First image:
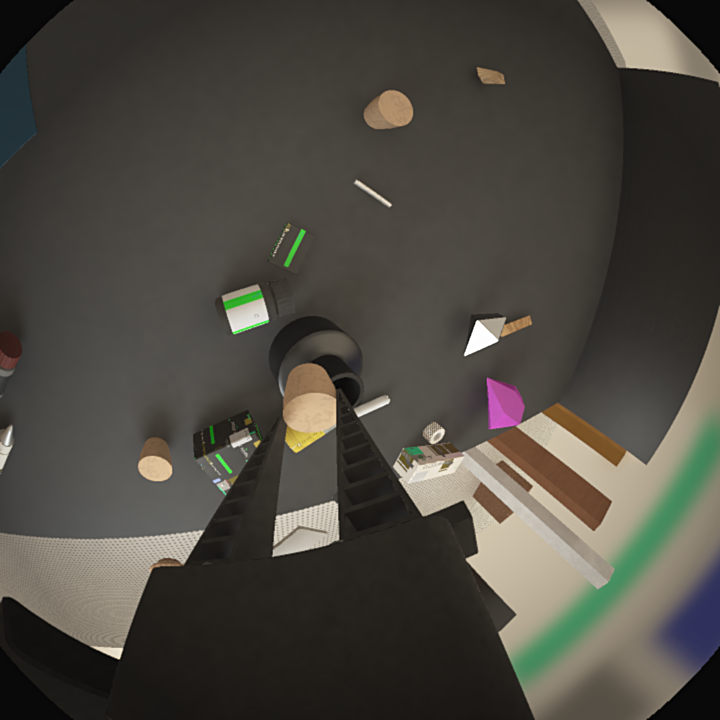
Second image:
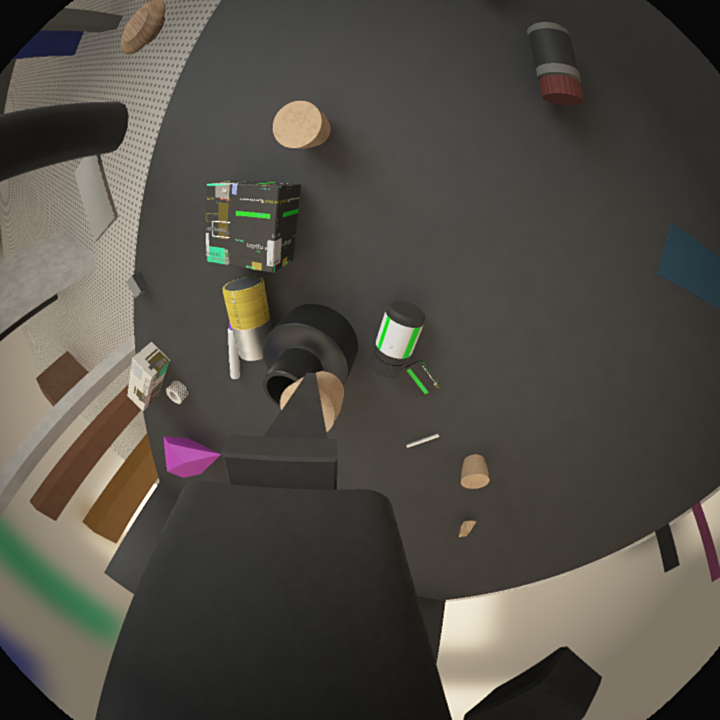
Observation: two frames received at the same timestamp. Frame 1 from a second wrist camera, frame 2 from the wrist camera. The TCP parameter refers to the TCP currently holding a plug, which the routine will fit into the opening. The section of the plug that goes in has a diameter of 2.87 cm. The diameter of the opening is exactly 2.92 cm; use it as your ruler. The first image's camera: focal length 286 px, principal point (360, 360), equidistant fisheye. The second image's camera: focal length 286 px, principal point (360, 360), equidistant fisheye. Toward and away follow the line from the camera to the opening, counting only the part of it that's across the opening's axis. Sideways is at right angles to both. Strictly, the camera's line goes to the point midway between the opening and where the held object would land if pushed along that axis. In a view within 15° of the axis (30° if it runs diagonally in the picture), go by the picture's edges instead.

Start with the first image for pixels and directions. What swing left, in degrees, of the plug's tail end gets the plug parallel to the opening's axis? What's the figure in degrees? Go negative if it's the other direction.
-18
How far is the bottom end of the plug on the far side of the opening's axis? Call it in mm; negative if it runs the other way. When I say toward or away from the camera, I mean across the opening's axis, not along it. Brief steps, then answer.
The first image: leading end at (307, 379), opening at (341, 396)
The second image: leading end at (325, 390), opening at (285, 392)
Let g be the gap along the axis, d the offset away from the first image's camera, and s the offset to the right in the first image
s ≈ -10.4 mm
In the first image it looks -19.8 mm out along the axis: 0.68 g + 0.73 d + 0.03 s = -19.8
In the second image it looks 19.0 mm across the axis (right is positive): -0.79 d + 0.61 s = 19.0
Solving: g = 5.8 mm, d = -32.1 mm
=> -32.1
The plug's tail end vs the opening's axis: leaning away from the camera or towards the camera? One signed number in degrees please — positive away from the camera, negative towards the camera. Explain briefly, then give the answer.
Leading end at (307, 379)
20 mm back along its center line: (311, 403)
If it were straight, that would be at (320, 397)
The difference has a component of 0.4 px away from the camera
At about 1.44 px/mm, that's 0.4 / 1.44 = 0.3 mm
Its tail end leans asin(0.3 / 20) = 1° that way, so its leading end points towards the camera
=> +1
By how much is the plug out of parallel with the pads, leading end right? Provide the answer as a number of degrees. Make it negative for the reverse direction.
0
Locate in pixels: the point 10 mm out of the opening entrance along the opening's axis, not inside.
(348, 404)
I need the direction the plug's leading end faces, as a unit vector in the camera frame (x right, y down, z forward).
[-0.22, -0.60, 0.77]
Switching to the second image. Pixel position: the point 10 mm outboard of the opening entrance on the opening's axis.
(279, 402)
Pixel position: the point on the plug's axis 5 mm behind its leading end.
(322, 393)
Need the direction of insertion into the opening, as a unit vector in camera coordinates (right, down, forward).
[0.21, -0.56, 0.80]
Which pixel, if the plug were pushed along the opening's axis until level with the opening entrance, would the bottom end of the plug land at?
(328, 383)
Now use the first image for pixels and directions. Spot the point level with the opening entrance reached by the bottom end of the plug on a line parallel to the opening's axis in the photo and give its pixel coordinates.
(304, 374)
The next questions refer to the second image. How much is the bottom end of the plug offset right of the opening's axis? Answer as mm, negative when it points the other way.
+21.0
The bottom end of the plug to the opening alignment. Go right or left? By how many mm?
Left, 21.0 mm
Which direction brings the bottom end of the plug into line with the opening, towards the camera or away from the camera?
Away
